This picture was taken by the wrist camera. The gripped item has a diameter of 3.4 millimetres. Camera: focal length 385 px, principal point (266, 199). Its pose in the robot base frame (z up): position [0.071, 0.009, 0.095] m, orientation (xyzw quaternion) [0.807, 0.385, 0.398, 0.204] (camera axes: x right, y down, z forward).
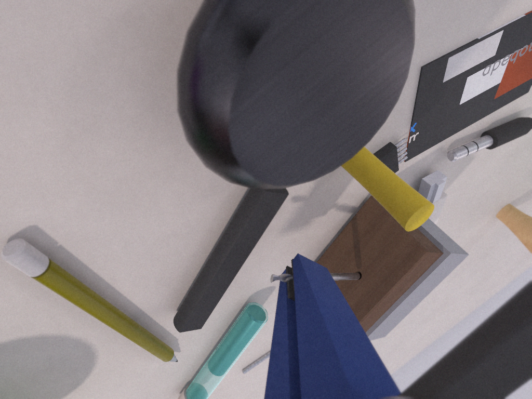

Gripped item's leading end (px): (357, 276)
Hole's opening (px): (358, 275)
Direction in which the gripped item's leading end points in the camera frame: [0.70, 0.12, 0.70]
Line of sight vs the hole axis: 31°
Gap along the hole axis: 2.6 mm
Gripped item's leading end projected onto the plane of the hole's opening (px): (360, 276)

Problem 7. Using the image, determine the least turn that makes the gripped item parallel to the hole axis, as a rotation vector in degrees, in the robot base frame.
[0, 0, 0]

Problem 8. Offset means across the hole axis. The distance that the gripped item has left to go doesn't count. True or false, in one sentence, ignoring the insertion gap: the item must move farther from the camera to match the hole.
True, it must move farther from the camera.

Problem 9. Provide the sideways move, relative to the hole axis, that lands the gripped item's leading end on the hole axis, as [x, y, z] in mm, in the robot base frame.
[0.3, -0.5, -1.0]

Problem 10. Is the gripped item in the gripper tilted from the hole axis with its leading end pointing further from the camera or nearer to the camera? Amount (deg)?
0°
